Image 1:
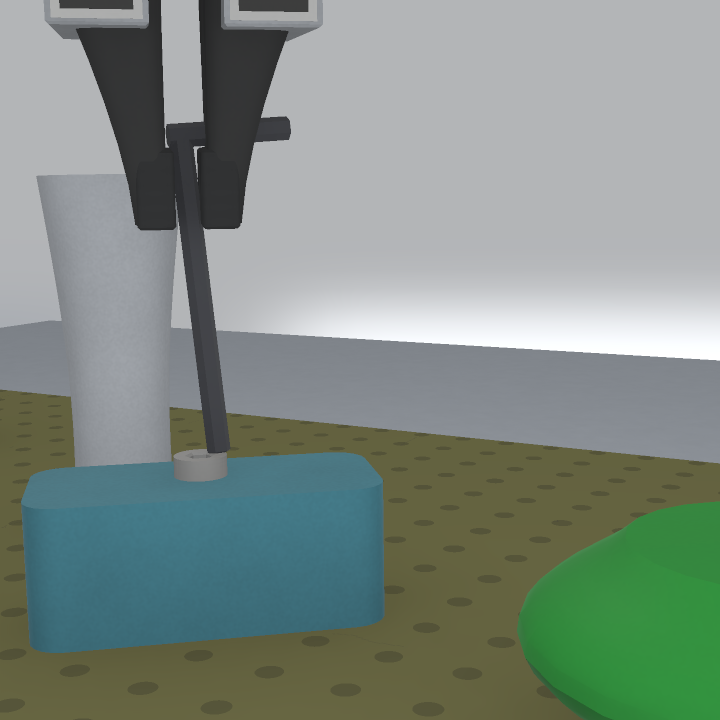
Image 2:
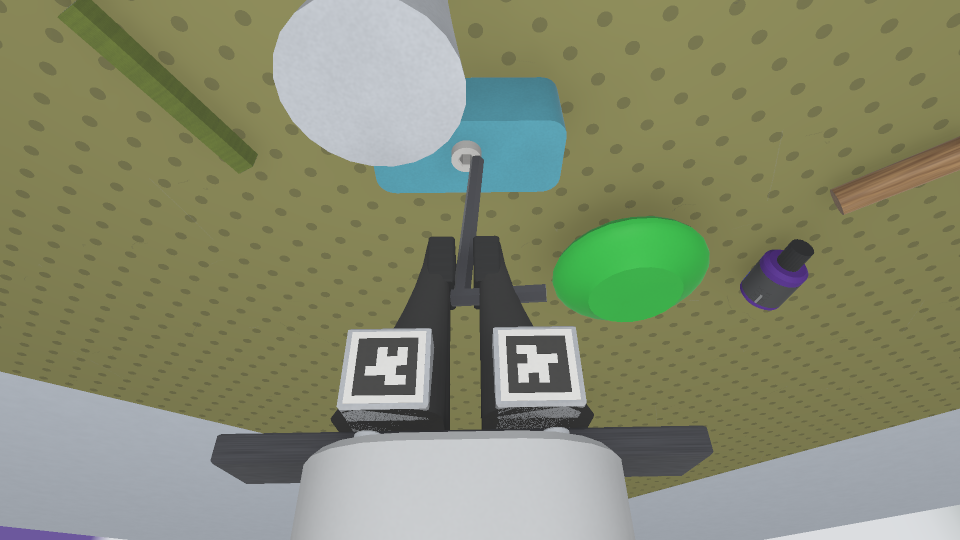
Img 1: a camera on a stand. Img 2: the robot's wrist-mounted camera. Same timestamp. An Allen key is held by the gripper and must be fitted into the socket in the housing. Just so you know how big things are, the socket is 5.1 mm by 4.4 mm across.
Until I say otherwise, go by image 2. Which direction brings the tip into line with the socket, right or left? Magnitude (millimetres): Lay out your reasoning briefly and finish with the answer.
Tip at (477, 160), socket at (466, 160)
Gap along the axis ≈ 0.4 mm
Pushed straight in, it lands at (477, 159)
Its miss has a component of 10.9 px right
Scale that way ≈ 2.89 px/mm
Offset = 10.9 / 2.89 = 3.8 mm
Answer: Left, 3.8 mm
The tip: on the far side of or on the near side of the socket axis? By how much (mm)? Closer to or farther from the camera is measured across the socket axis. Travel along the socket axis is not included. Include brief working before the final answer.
Image 2: tip at (477, 160), socket at (466, 160)
Image 1: tip at (219, 451), socket at (200, 455)
Let g be the gap along the axis, d the offset away from image 2's camera, and s the offset to the right in image 2
s ≈ 3.8 mm
In image 2 it looks 0.0 mm out along the axis: 0.62 g + 0.78 d - 0.01 s = 0.0
In image 1 it looks 0.5 mm out along the axis: 0.97 g - 0.23 d + 0.01 s = 0.5
Solving: g = 0.4 mm, d = -0.3 mm
Answer: Near side, 0.3 mm
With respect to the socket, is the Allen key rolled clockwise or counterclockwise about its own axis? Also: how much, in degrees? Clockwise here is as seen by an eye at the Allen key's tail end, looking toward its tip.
Counterclockwise, 9°
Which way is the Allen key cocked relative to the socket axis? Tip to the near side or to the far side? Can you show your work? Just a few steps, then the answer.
If it were straight, the Allen key would be seen about 38° from end-on
It's seen about 34° from end-on
Its tail end leans 38 - 34 = 4° to the near side, so its tip points to the far side
Answer: Far side
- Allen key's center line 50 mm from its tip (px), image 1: (188, 200)
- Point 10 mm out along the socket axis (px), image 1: (198, 405)
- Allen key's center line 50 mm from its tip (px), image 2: (465, 263)
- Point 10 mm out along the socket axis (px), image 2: (466, 179)
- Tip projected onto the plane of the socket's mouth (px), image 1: (219, 453)
